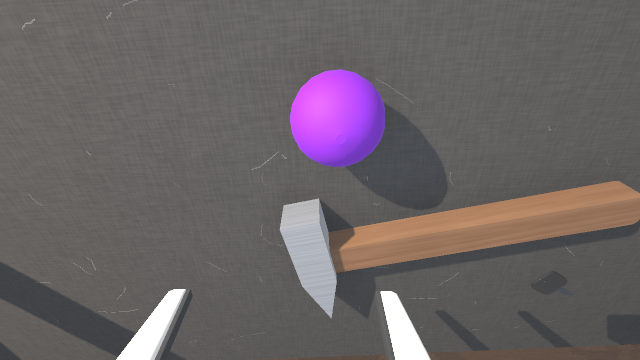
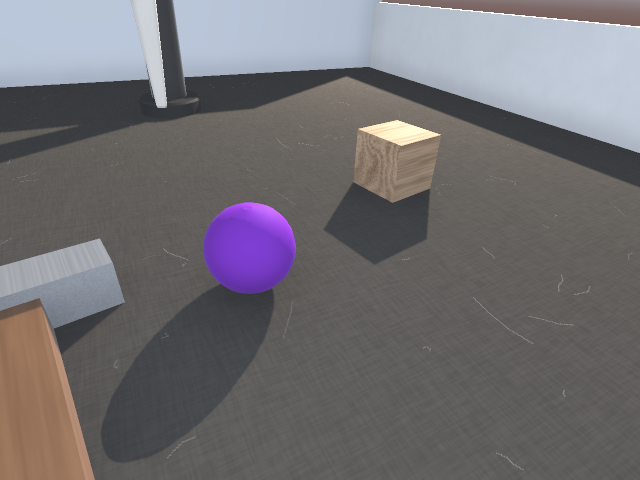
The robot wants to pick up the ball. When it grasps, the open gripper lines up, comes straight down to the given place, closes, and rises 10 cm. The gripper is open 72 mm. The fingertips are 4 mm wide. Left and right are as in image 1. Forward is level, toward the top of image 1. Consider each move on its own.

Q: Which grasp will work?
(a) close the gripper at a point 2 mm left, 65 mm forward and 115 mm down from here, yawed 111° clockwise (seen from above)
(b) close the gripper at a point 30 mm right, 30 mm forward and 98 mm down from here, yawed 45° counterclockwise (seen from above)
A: (b)
